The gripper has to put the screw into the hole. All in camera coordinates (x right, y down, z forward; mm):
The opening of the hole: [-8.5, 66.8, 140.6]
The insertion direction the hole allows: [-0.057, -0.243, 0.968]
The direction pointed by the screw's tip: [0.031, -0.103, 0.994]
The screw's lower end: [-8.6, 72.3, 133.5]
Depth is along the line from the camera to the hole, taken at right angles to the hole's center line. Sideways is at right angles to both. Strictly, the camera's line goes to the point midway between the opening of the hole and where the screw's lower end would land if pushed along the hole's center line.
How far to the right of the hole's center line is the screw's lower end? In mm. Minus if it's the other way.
-0.4
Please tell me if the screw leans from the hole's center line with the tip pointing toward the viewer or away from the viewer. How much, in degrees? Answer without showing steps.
Away, 8°
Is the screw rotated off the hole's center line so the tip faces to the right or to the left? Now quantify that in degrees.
Right, 5°
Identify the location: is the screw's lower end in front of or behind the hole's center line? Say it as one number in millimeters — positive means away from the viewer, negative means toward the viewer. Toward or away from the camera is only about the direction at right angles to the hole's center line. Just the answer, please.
+3.6
